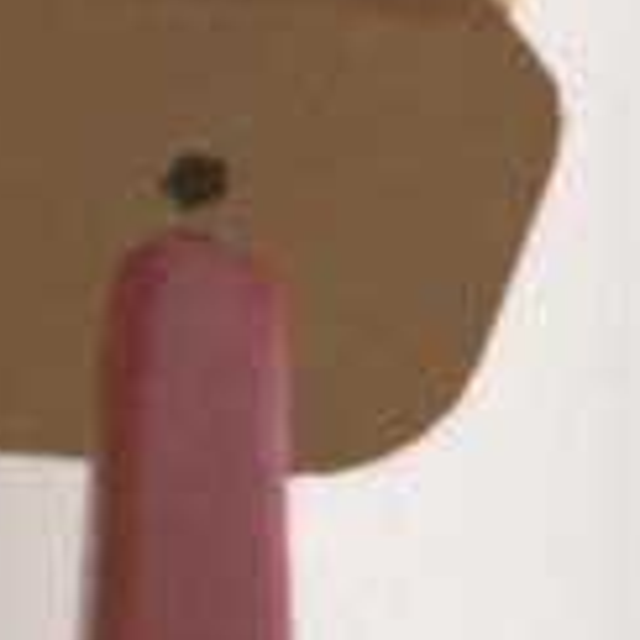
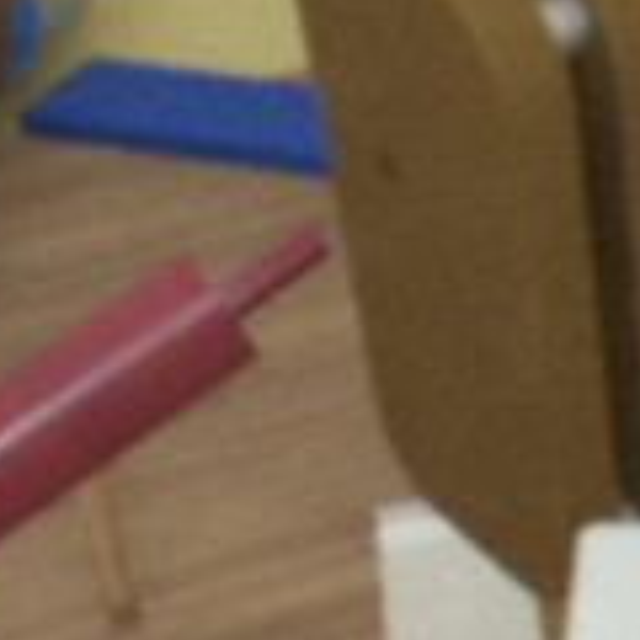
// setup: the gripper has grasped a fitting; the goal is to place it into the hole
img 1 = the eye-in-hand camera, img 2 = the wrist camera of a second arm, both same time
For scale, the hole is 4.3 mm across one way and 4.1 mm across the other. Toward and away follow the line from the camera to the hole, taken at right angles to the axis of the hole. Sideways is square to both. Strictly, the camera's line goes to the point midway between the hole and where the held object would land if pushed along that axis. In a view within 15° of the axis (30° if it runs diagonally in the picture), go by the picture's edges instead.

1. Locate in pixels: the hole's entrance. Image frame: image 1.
(195, 182)
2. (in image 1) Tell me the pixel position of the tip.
(188, 255)
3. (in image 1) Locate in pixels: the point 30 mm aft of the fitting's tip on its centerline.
(183, 518)
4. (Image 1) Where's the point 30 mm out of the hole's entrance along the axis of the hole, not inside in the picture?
(368, 494)
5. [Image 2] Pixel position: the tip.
(318, 234)
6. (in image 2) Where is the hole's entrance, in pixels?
(390, 175)
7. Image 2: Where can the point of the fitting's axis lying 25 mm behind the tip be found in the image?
(63, 412)
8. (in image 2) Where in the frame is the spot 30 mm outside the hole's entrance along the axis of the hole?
(52, 305)
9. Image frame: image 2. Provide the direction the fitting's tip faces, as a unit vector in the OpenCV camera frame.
[0.78, -0.60, 0.19]
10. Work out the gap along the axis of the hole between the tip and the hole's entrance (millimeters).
8 mm
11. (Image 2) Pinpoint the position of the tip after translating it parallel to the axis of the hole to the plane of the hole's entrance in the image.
(397, 203)
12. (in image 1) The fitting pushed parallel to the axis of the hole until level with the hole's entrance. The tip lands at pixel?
(151, 185)
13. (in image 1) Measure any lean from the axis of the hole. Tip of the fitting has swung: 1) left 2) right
2
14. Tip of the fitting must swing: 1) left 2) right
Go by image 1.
1
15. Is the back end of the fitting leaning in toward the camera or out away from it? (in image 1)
toward
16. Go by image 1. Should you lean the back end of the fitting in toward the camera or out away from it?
away
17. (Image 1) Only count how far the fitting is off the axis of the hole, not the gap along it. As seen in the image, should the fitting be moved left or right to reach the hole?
Right
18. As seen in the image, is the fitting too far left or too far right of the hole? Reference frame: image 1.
Too far left
